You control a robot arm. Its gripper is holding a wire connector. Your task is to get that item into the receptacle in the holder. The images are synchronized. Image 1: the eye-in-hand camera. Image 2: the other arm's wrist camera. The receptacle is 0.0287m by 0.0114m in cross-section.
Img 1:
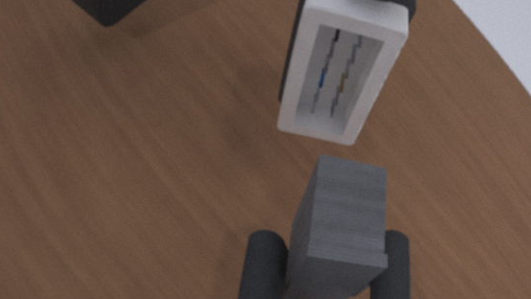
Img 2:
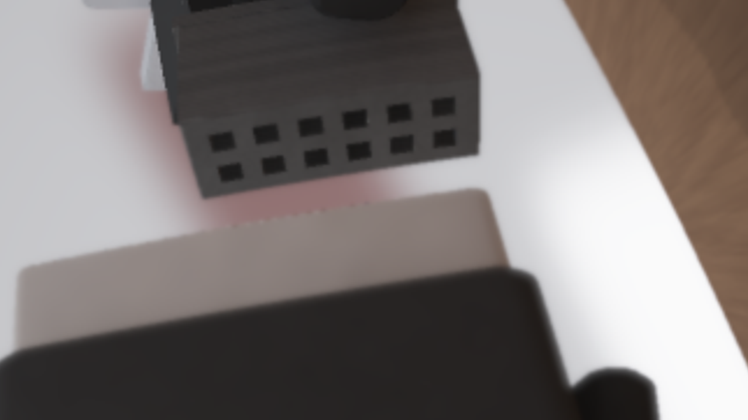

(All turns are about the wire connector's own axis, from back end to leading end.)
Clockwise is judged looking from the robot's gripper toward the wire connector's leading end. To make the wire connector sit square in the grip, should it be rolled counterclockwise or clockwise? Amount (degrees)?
Counterclockwise, 21°
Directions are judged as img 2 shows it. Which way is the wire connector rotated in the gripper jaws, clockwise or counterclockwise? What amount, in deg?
Counterclockwise, 21°
